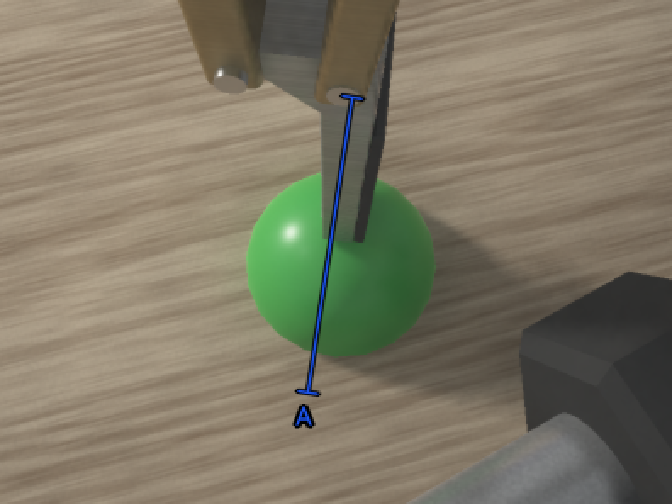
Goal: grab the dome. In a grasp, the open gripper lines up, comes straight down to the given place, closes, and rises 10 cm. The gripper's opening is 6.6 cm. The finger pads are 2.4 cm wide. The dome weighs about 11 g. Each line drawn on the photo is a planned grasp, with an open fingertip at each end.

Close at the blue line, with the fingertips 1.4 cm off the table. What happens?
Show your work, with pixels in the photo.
Open fingertips: (307, 392) and (352, 97)
Way in: clear.
The fingers overlap it by 0.6 cm from their tips.
They meet a corner or a slope.
That's too steep for friction to hold.
Answer: It slips out of the fingers as they lift.
